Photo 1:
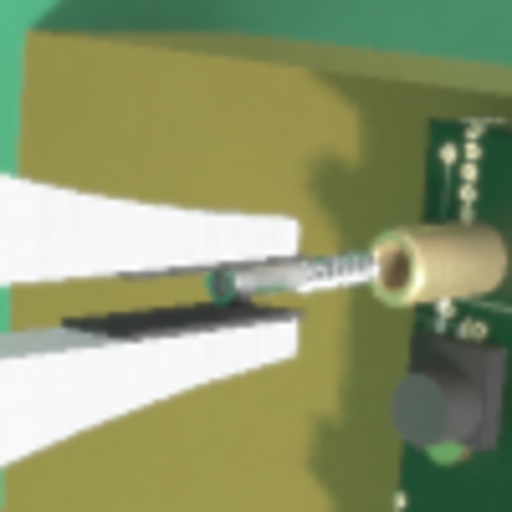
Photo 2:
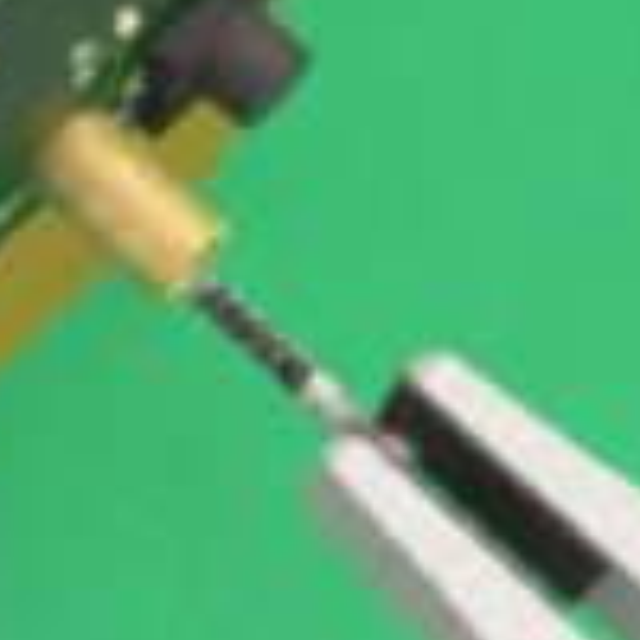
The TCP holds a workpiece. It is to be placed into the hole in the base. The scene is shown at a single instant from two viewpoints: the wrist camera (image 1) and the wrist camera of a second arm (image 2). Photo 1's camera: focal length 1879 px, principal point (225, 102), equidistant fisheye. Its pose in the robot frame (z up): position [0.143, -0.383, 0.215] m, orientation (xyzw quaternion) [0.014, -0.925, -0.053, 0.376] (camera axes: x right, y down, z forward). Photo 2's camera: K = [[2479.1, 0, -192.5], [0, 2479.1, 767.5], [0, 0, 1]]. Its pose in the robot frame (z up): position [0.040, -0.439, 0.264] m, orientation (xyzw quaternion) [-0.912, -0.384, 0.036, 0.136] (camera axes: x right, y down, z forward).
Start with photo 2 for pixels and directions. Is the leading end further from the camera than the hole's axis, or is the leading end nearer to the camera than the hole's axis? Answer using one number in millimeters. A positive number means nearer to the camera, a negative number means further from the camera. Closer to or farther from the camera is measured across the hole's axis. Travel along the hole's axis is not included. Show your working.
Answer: Photo 2: leading end at (203, 290), hole at (194, 267)
Photo 1: leading end at (368, 266), hole at (391, 267)
Let g be the gap along the axis, d the offset away from photo 2's camera, and s the offset downward in photo 2
s ≈ 0.8 mm
In photo 2 it looks 1.7 mm out along the axis: 0.98 g + 0.19 d = 1.7
In photo 1 it looks 2.2 mm out along the axis: 0.66 g + 0.74 d + 0.16 s = 2.2
Solving: g = 1.4 mm, d = 1.5 mm
So: -1.5
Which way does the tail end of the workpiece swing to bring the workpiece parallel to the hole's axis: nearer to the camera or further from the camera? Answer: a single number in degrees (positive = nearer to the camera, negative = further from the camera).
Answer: 0
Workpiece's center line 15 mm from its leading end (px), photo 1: (261, 278)
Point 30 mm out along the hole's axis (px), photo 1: (166, 293)
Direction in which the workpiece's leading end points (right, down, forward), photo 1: [0.72, -0.01, 0.70]
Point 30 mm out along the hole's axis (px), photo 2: (493, 537)
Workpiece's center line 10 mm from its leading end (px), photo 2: (300, 377)
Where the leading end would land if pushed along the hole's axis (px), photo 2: (190, 278)
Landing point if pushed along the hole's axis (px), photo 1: (377, 265)
